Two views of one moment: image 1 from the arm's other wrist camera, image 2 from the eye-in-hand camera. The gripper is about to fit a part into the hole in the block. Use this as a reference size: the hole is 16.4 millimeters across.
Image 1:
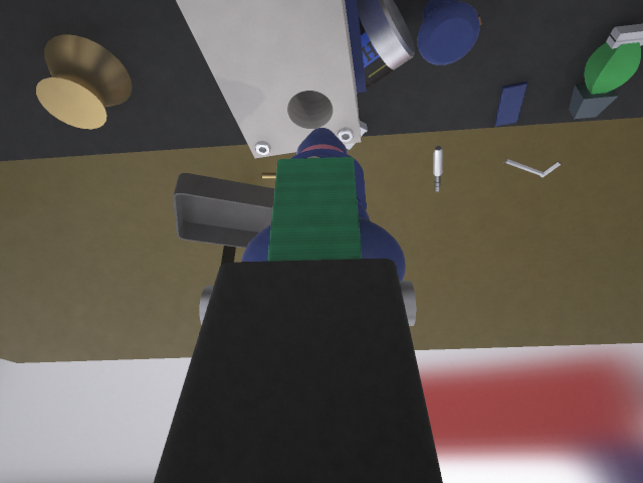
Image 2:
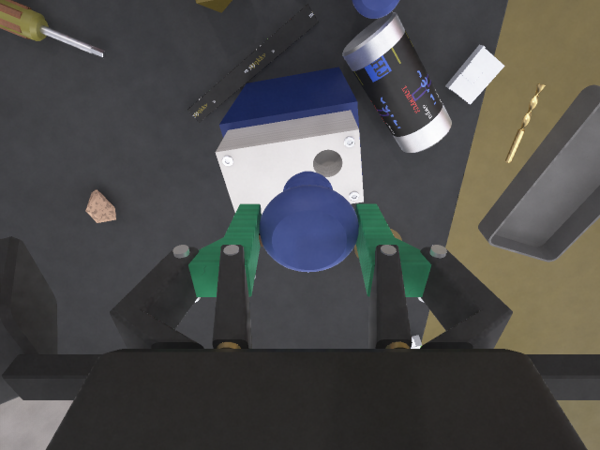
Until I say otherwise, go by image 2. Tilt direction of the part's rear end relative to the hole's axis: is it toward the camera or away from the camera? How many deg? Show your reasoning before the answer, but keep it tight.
Tip at [307, 178]
50 mm back along its center line: [309, 241]
If it were straight, that would be at [309, 241]
The difference has a component of 0.0 px toward the camera
At about 2.24 px/mm, that's 0.0 / 2.24 = 0.0 mm
Its rear end leans asin(0.0 / 50) = 0° that way
=> 0 degrees

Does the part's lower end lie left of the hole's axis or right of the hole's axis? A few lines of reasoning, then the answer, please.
Tip at [307, 178], hole at [327, 163]
Gap along the axis ≈ 26.7 mm
Pushed straight in, it lands at [307, 156]
Its miss has a component of 19.9 px left
Scale that way ≈ 1.82 px/mm
Offset = 19.9 / 1.82 = 10.9 mm
=> left

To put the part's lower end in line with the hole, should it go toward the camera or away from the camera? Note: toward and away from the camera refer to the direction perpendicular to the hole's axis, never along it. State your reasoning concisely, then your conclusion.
Image 2: tip at [307, 178], hole at [327, 163]
Image 1: tip at [321, 137], hole at [310, 110]
Let g be the gap along the axis, d the offset away from image 2's camera, and s the offset to the right in image 2
s ≈ -11.0 mm
In image 2 it looks 5.2 mm out along the axis: 0.41 g + 0.91 d + 0.07 s = 5.2
In image 1 it looks 7.2 mm out along the axis: 0.62 g + 0.14 d + 0.77 s = 7.2
Solving: g = 26.5 mm, d = -5.4 mm
=> away

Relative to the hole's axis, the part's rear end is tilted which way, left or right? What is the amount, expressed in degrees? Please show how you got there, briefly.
Tip at [307, 178]
50 mm back along its center line: [309, 241]
If it were straight, that would be at [309, 241]
The difference has a component of 0.0 px left
At about 2.81 px/mm, that's 0.0 / 2.81 = 0.0 mm
Its rear end leans asin(0.0 / 50) = 0° that way
=> 0 degrees
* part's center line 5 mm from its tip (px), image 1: [321, 149]
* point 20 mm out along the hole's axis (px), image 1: [309, 150]
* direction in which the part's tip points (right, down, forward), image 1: [-0.01, -0.85, 0.52]
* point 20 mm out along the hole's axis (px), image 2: [330, 180]
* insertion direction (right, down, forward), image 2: [0.00, -0.57, 0.82]
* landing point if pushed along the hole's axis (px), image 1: [321, 81]

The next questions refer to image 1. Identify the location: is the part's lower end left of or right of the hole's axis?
right
